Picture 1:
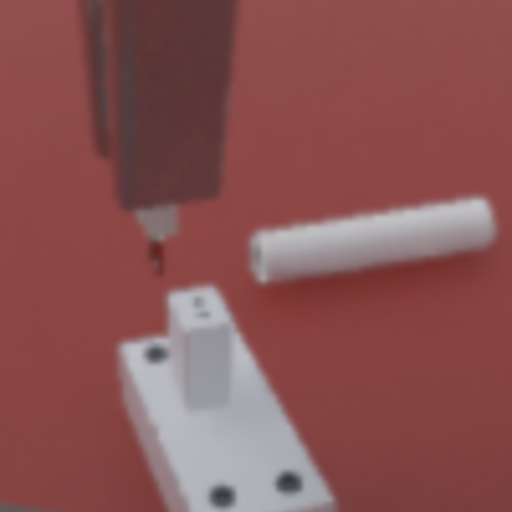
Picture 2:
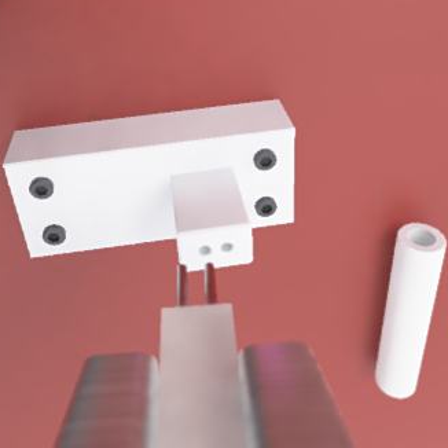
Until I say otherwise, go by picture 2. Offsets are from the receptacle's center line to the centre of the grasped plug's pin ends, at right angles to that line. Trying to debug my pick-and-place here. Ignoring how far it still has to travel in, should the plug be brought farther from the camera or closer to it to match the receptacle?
Farther

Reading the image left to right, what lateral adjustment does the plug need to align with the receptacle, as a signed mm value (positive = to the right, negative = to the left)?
+3.2 mm

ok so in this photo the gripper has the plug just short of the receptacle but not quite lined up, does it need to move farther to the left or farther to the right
farther to the right

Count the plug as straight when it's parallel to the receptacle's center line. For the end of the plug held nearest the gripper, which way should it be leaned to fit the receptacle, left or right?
right

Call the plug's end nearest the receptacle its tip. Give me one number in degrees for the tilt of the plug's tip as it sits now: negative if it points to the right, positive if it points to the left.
-4.7°

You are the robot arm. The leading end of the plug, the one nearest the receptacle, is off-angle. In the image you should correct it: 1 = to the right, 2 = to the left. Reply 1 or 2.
2
